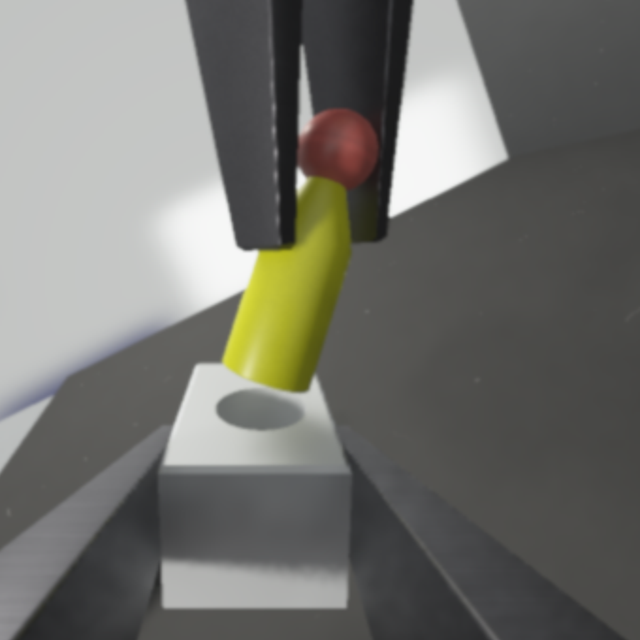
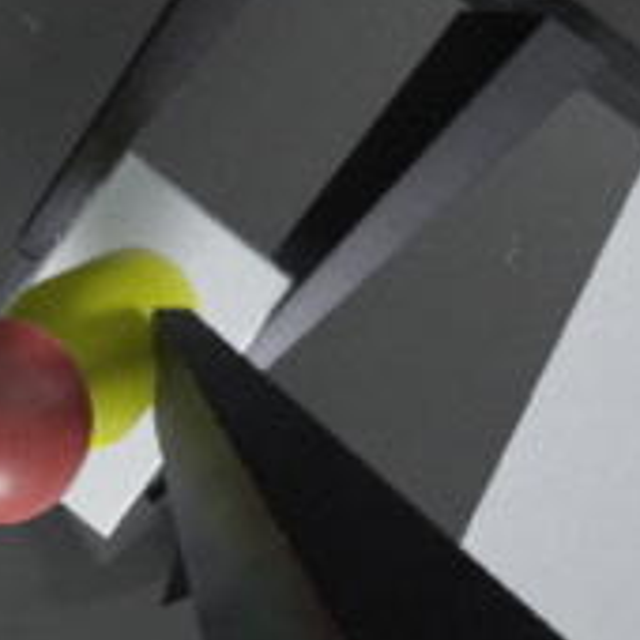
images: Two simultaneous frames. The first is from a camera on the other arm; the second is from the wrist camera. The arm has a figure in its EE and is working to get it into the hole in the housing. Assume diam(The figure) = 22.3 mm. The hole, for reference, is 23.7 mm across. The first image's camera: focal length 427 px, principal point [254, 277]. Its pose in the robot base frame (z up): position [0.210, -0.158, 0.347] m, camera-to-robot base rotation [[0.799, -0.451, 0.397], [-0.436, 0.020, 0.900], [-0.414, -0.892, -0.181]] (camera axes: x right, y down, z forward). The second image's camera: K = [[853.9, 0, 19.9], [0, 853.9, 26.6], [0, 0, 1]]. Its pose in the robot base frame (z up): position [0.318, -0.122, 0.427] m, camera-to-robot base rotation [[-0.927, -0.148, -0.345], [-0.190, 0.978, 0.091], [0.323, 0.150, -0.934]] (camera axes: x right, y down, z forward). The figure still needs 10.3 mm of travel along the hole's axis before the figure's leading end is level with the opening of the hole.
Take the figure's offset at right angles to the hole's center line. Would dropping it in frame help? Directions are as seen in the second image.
Yes
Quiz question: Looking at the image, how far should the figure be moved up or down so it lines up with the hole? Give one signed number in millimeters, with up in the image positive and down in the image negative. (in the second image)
-4 mm
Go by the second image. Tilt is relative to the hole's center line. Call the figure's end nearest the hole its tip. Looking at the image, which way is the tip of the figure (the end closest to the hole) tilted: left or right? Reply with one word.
right
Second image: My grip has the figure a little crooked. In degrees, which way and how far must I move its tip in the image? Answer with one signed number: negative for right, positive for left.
20.6°
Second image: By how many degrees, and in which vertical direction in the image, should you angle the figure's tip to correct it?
2.2° up
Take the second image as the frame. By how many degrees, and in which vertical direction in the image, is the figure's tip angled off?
2.2° down
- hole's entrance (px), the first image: [260, 407]
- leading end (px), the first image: [265, 376]
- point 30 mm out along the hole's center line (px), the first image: [261, 293]
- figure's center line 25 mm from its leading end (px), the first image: [296, 279]
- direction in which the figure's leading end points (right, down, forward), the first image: [-0.30, 0.95, -0.03]
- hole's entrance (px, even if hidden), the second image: [118, 323]
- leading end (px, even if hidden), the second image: [136, 313]
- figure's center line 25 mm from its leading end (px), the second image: [92, 346]
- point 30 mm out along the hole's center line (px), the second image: [136, 377]
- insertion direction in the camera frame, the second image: [0.02, 0.09, 1.00]
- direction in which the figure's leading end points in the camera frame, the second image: [0.37, 0.12, 0.92]
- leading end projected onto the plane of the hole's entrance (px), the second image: [129, 299]
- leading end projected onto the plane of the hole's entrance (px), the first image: [265, 416]
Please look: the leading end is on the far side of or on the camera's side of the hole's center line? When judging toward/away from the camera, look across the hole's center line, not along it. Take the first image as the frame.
camera's side
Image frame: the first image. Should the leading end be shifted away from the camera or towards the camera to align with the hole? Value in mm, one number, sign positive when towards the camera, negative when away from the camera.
-5
